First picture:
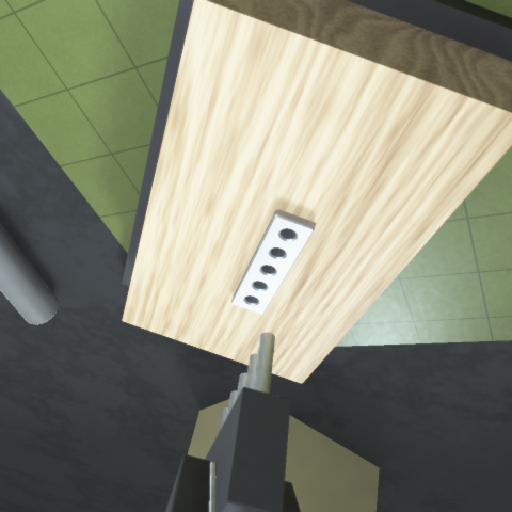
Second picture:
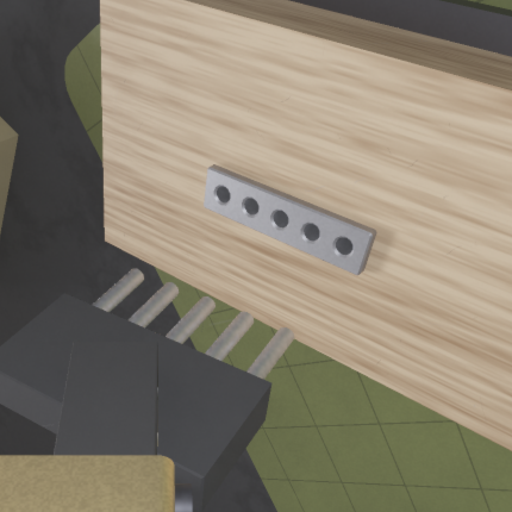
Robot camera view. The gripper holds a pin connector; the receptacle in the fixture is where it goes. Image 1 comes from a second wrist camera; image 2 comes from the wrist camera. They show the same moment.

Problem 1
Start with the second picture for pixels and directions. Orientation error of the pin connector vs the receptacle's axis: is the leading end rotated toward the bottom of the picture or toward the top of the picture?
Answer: up

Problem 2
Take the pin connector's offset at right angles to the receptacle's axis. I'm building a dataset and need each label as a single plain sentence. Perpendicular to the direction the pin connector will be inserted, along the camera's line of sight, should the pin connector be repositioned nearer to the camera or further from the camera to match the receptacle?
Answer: It should be repositioned further from the camera.

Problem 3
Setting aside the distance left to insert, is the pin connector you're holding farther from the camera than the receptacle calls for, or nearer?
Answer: Nearer

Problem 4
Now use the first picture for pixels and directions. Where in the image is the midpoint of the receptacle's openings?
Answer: (268, 270)

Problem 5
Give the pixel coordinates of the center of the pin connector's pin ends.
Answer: (246, 377)

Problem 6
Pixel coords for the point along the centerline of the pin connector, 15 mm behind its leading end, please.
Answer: (238, 437)

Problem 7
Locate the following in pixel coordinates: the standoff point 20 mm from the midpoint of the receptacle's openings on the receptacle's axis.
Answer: (253, 331)

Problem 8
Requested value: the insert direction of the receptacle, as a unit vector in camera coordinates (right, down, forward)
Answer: [0.25, -0.75, 0.61]

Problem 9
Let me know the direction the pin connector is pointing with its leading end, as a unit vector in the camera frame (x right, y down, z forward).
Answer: [0.16, -0.70, 0.69]

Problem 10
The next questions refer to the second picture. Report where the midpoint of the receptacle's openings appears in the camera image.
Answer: (279, 220)

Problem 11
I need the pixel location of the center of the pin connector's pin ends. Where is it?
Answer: (208, 303)

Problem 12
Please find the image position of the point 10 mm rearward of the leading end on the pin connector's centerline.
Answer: (179, 333)

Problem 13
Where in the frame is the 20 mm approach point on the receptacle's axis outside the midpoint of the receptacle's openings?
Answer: (229, 255)

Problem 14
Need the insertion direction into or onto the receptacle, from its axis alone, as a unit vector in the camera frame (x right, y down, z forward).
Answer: [0.63, -0.53, 0.57]

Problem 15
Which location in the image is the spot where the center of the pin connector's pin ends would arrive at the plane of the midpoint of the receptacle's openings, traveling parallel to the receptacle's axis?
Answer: (306, 229)

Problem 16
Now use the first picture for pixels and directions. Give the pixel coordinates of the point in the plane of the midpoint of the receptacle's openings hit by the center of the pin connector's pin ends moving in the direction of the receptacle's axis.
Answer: (275, 256)

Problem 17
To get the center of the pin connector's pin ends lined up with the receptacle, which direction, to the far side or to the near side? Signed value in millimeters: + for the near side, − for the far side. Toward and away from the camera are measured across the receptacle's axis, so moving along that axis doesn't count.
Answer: -7

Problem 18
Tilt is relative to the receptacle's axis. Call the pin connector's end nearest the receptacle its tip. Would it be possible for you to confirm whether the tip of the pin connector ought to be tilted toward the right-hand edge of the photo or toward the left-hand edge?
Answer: It ought to be tilted toward the right-hand edge.

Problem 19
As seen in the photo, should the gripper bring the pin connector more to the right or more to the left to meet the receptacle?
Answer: It should bring it more to the left.

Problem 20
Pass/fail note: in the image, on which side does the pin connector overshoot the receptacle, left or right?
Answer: Right
